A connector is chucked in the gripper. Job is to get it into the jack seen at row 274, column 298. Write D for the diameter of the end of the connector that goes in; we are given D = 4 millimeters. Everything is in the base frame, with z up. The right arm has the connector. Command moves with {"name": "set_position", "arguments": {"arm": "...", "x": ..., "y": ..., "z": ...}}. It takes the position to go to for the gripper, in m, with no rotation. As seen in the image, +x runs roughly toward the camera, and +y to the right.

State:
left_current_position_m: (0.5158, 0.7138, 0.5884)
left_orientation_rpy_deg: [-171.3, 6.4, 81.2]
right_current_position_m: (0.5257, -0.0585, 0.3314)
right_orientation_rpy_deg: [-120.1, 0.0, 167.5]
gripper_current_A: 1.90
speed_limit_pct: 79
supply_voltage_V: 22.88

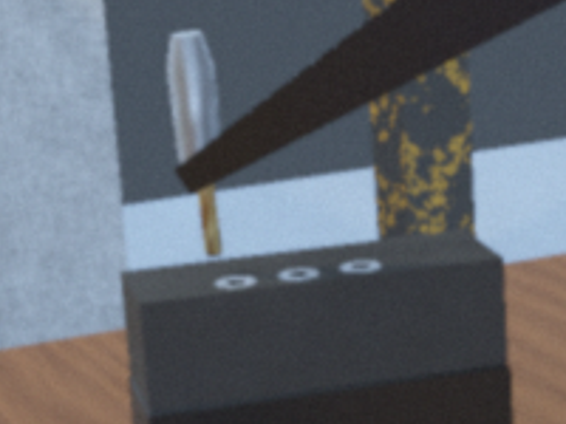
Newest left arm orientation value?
[-171.3, 6.4, 81.2]

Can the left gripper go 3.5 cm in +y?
{"name": "set_position", "arguments": {"arm": "left", "x": 0.5158, "y": 0.7488, "z": 0.5884}}
